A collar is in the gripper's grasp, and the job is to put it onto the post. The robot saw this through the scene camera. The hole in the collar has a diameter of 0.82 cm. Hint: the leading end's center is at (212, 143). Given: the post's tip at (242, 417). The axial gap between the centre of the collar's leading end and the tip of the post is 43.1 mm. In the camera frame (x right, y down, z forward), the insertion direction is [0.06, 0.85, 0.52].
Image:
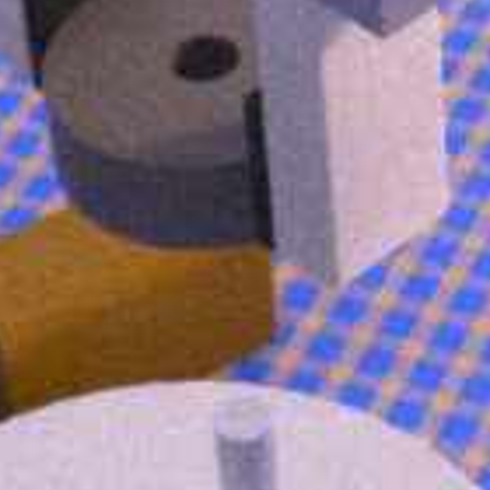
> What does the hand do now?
It's lined up and straight, so push it straight on.
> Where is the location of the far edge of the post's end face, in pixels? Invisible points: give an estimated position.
(240, 395)
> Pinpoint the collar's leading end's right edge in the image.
(369, 125)
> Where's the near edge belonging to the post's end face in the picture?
(245, 440)
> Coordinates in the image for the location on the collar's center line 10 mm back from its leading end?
(204, 73)
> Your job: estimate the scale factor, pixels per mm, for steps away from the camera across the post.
6.1
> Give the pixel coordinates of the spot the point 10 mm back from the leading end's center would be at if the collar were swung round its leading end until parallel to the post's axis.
(204, 73)
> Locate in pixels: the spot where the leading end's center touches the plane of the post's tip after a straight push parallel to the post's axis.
(241, 418)
